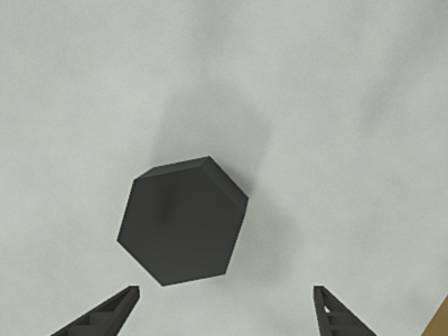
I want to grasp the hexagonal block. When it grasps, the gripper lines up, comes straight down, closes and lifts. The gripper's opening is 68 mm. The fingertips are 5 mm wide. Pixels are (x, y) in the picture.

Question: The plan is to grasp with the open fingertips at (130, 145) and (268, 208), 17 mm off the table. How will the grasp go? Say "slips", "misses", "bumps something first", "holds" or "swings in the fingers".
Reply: slips
